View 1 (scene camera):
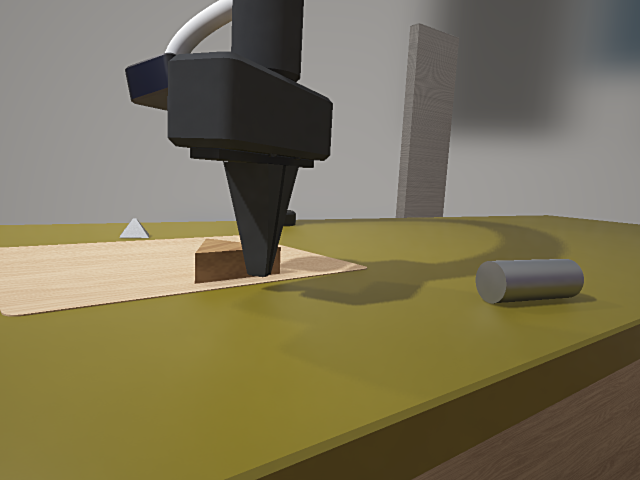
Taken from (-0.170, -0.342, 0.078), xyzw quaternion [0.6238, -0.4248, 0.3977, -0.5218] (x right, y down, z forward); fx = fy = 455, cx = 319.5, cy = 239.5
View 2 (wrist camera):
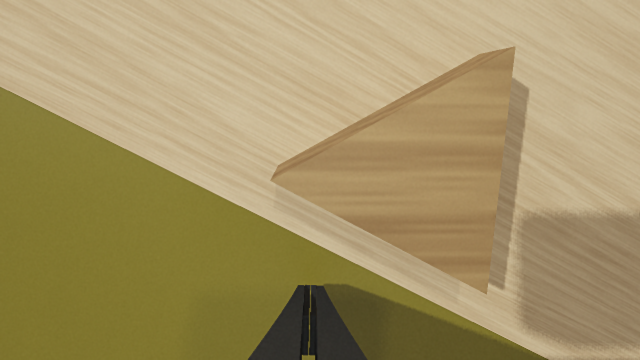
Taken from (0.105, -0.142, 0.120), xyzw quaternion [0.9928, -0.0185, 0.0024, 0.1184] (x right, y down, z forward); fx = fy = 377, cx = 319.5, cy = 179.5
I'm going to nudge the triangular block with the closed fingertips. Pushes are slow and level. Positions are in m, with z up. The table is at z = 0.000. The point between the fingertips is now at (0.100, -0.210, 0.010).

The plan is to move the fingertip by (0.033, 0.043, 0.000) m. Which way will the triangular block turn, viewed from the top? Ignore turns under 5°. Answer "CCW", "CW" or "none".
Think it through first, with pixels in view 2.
The push goes from (310, 302) to (413, 170).
In view 2, it goes mostly up.
The center of mass is at (413, 172).
The push's line passes through the center of mass.
Pushing up, through the center of mass, slides it with almost no turn.
Answer: none
